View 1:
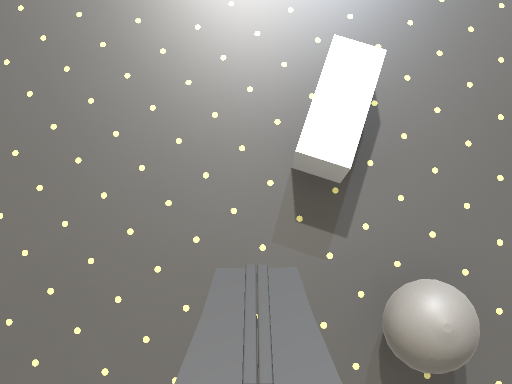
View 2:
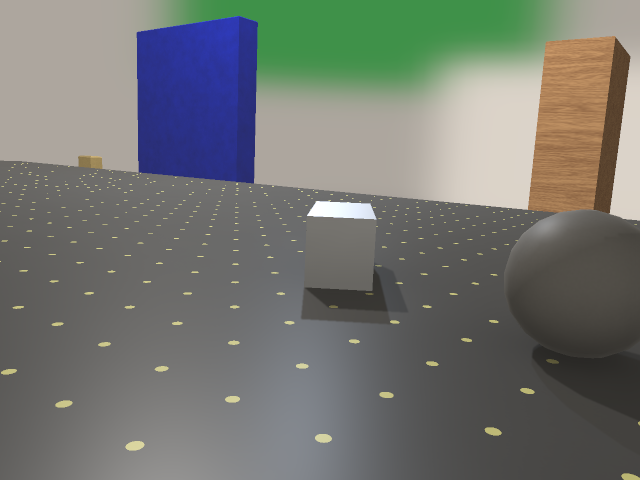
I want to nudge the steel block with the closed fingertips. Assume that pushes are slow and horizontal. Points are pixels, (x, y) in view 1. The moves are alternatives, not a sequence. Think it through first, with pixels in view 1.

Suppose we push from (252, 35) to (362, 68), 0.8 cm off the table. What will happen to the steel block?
Center of mass: (337, 110)
Looking along the push, its line passes 3.2 cm left of the center of mass.
Pushing on the left turns it clockwise.
Answer: It slides, and turns clockwise by about 55° (seen from above).

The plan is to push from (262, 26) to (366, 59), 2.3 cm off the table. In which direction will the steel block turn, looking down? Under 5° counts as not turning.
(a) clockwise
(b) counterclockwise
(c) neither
Center of mass: (337, 110)
Looking along the push, its line passes 3.0 cm left of the center of mass.
Pushing on the left turns it clockwise.
Answer: a

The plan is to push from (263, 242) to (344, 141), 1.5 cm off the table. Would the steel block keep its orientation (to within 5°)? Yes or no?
Center of mass: (337, 110)
Looking along the push, its line passes 1.4 cm right of the center of mass.
Pushing on the right turns it counterclockwise.
Answer: No

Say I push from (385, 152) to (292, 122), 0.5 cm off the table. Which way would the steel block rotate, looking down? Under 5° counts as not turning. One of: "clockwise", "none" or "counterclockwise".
Center of mass: (337, 110)
Looking along the push, its line passes 1.0 cm left of the center of mass.
Pushing on the left turns it clockwise.
Answer: clockwise

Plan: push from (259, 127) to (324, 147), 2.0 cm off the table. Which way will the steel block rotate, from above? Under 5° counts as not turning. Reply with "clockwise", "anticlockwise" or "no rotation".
Center of mass: (337, 110)
Looking along the push, its line passes 2.4 cm right of the center of mass.
Pushing on the right turns it counterclockwise.
Answer: anticlockwise
